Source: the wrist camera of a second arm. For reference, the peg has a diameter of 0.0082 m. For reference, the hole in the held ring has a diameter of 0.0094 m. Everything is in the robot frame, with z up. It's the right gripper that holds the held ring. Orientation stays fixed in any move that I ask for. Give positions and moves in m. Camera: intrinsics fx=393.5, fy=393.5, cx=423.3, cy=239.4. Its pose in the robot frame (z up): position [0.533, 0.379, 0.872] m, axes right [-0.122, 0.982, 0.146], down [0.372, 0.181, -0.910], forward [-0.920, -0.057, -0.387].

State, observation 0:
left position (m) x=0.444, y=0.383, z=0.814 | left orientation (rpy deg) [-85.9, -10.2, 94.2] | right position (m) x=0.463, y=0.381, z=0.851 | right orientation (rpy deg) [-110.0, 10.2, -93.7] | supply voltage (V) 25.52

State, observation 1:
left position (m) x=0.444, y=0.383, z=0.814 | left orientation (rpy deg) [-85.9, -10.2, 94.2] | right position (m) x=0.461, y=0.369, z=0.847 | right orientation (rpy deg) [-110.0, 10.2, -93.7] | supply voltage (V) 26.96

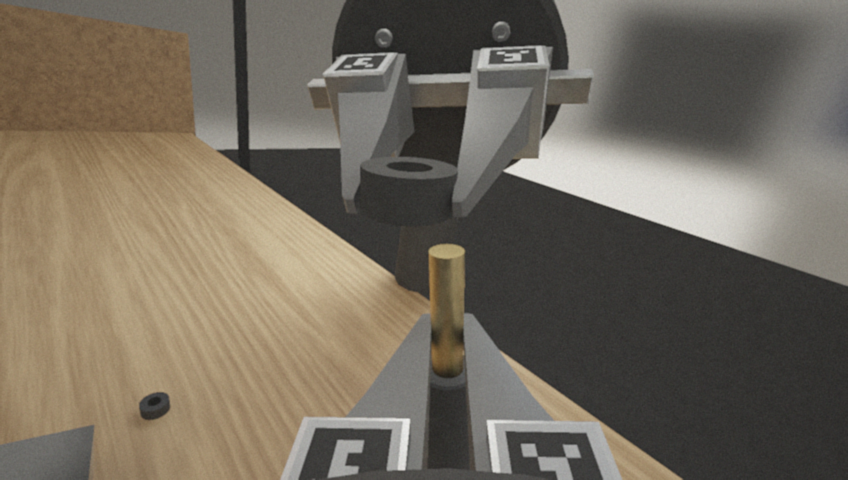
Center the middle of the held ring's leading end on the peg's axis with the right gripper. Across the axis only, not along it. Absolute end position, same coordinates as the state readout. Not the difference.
x=0.455, y=0.377, z=0.848

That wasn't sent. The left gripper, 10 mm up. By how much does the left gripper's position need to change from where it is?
x=0.000, y=0.000, z=0.010

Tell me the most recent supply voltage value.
26.96 V
